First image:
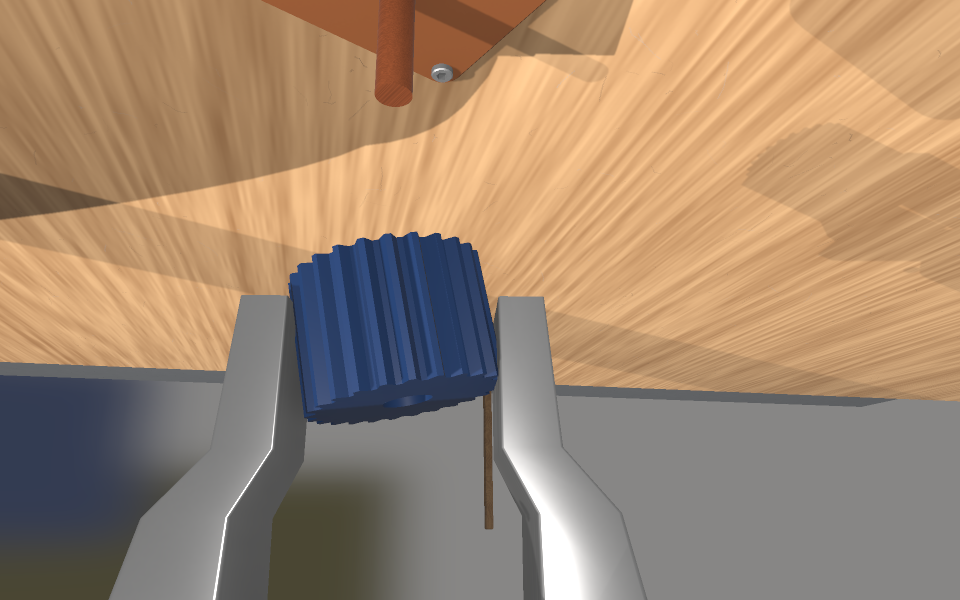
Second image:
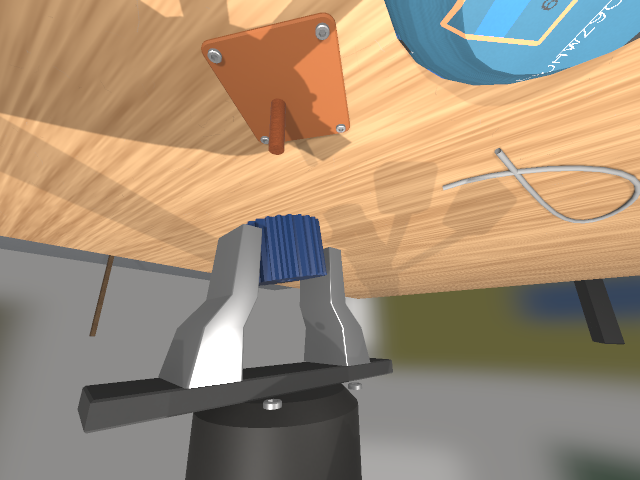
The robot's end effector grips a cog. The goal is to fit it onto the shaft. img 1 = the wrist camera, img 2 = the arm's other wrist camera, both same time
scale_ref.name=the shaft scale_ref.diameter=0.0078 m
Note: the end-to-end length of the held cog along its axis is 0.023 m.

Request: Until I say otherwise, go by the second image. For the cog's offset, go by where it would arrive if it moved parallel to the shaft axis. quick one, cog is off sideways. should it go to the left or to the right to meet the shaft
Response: to the left

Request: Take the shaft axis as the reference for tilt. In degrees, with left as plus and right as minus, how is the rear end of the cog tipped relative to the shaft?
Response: -9°

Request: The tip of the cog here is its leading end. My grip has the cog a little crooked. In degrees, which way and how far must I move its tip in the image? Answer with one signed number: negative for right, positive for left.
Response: -9°

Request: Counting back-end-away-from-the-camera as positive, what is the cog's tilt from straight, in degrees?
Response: 7 degrees

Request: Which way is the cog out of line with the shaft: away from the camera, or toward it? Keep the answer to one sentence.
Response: It is out of line toward the camera.

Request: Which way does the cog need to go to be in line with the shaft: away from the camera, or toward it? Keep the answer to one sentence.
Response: It needs to go away from the camera.

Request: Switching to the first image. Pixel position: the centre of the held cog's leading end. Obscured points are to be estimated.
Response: (386, 273)

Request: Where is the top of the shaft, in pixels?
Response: (393, 95)

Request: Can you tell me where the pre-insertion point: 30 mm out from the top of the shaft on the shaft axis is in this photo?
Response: (388, 227)

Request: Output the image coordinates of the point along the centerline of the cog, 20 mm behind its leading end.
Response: (404, 381)

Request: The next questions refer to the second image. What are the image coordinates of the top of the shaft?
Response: (276, 149)

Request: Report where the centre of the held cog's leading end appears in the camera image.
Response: (279, 226)

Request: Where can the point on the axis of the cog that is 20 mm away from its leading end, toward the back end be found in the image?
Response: (285, 272)

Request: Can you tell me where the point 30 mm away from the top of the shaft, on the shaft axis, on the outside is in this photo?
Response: (273, 205)

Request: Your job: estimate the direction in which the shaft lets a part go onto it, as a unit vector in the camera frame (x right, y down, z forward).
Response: [-0.01, -0.95, 0.32]

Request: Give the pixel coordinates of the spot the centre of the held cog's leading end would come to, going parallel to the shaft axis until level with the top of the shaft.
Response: (283, 145)

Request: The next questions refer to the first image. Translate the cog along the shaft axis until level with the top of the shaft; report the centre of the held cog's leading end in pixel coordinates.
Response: (393, 80)

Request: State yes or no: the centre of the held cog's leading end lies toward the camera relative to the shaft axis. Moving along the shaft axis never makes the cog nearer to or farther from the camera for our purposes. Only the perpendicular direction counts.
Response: Yes

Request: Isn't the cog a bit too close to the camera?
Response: Yes
